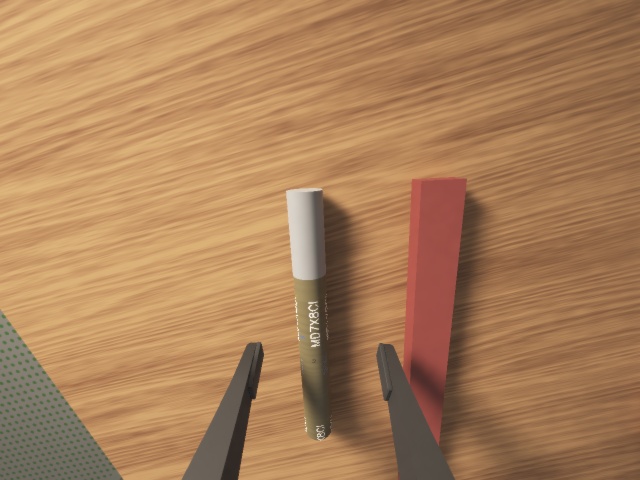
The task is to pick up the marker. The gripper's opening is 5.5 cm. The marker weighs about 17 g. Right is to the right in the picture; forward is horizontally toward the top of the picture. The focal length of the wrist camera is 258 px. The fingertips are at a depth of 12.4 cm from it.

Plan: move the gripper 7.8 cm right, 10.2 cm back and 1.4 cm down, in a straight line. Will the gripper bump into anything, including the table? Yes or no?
Yes
